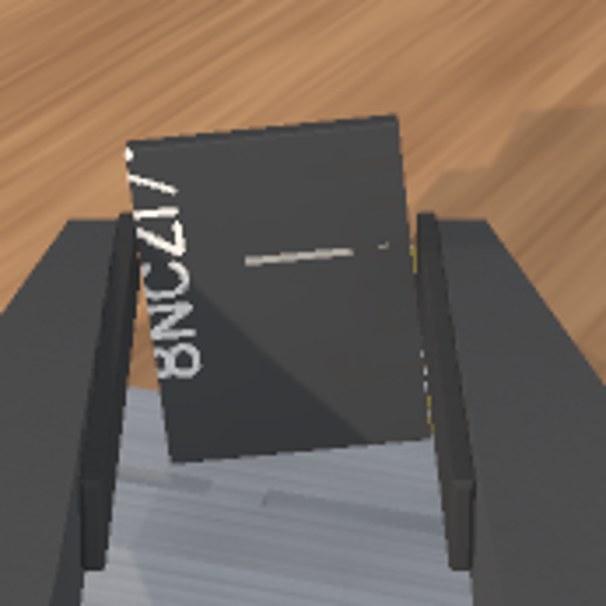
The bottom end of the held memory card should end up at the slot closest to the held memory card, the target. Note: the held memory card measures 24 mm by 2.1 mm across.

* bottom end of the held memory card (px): (300, 446)
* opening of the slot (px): (394, 518)
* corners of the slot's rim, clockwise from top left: (268, 488), (531, 532), (526, 550), (260, 505)
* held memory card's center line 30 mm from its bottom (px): (263, 152)
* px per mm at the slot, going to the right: 11.1
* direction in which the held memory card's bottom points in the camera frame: [0.11, 0.95, 0.30]
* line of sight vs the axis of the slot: 55°
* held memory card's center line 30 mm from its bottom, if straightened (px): (301, 148)
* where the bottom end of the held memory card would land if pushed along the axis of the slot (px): (300, 491)
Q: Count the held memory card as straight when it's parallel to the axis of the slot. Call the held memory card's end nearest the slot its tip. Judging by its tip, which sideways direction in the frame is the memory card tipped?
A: Right
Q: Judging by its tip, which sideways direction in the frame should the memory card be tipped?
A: Left
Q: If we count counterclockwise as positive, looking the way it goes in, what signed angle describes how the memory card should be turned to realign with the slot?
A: -16°
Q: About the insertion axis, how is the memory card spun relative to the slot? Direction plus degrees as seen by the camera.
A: CCW 16°
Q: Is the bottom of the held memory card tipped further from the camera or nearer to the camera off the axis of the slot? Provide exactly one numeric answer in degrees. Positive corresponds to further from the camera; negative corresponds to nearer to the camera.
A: 1
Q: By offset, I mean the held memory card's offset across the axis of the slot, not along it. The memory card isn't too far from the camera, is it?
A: Yes, it is.
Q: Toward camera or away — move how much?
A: 3.9 mm toward the camera.
